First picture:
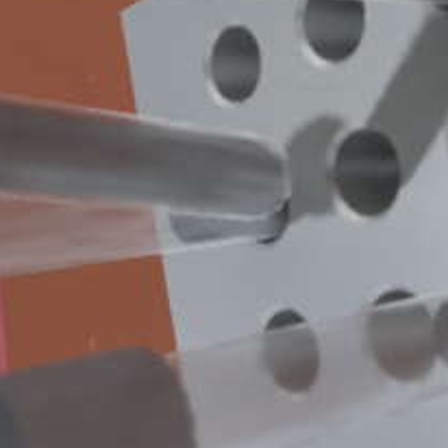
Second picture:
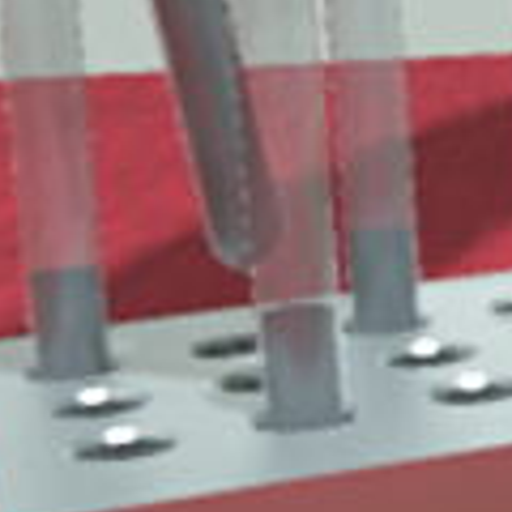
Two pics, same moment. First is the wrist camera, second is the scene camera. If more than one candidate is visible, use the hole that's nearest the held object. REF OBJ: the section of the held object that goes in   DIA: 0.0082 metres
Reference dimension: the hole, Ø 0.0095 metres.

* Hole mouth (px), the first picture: [361, 173]
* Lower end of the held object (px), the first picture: [281, 180]
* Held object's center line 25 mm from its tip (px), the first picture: [58, 152]
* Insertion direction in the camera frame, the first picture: [0.74, 0.00, 0.68]
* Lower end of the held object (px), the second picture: [258, 268]
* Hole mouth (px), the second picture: [267, 379]
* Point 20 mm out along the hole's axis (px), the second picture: [251, 188]
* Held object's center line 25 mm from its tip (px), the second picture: [197, 32]
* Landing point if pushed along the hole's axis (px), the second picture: [267, 378]
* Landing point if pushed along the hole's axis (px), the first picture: [362, 173]

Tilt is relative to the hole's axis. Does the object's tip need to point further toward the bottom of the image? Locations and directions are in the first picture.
No

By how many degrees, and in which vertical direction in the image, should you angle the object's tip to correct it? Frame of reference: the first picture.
9° up
